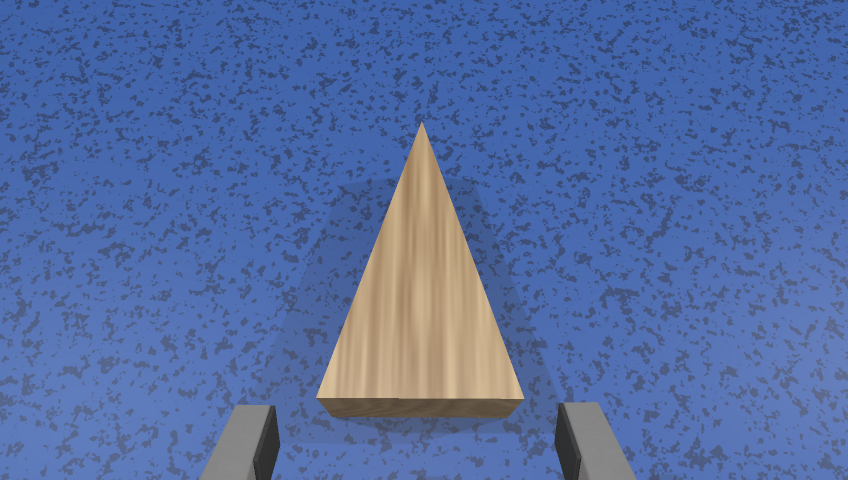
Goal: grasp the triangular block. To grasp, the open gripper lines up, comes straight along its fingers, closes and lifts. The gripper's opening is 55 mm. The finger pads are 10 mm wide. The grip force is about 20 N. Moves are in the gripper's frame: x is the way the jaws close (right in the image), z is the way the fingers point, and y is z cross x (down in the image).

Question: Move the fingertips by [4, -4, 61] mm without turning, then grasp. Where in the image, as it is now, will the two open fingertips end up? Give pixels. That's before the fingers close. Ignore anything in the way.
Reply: [336, 265] and [527, 264]

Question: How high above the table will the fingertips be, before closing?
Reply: 20 mm

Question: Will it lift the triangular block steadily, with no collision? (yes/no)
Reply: yes
